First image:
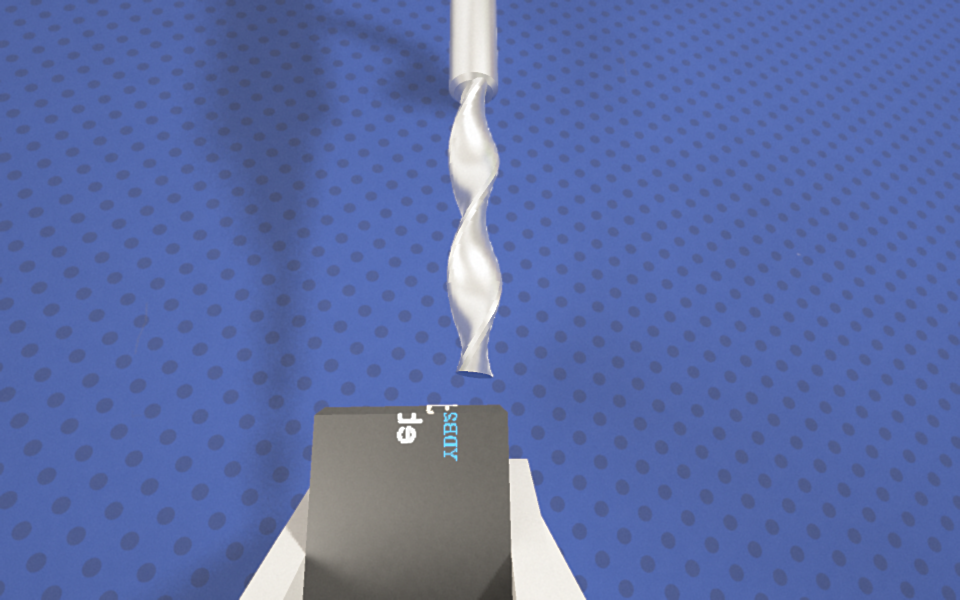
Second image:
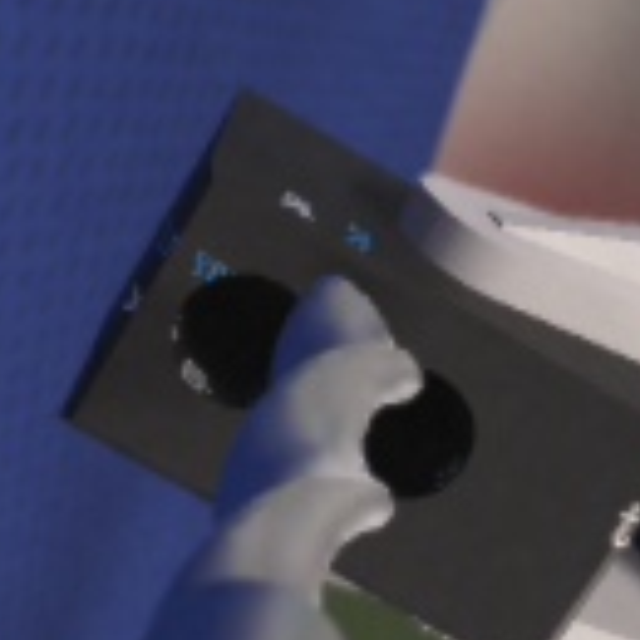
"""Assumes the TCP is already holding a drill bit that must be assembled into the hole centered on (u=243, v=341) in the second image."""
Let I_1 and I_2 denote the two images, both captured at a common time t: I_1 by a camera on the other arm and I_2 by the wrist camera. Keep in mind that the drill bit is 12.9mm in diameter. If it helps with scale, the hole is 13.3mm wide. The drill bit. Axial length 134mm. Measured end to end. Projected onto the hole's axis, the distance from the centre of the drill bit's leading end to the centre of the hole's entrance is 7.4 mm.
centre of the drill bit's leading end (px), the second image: (356, 338)
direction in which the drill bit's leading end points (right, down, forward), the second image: [0.07, -0.25, 0.97]
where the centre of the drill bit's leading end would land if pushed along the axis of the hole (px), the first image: (475, 409)
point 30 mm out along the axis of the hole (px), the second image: (211, 455)
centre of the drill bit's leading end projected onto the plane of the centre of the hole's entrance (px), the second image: (360, 314)
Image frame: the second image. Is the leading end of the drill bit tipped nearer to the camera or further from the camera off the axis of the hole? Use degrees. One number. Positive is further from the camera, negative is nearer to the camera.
1.4
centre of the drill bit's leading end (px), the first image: (474, 375)
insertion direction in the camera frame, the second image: [0.02, -0.29, 0.96]
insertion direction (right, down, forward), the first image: [0.01, 0.97, -0.24]
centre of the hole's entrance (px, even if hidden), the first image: (441, 411)
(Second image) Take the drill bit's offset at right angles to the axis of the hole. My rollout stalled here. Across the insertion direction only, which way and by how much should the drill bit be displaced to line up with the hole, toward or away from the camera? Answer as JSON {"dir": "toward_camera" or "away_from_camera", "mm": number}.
{"dir": "away_from_camera", "mm": 4.9}
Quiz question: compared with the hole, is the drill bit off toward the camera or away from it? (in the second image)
Toward it
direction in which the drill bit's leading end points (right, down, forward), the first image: [0.01, 0.96, -0.29]
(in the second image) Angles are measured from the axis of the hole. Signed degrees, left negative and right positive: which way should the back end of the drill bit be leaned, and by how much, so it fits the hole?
+3.0°
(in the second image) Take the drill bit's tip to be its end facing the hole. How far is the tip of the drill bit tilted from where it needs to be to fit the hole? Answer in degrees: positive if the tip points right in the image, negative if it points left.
+3.0°
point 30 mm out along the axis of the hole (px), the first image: (441, 285)
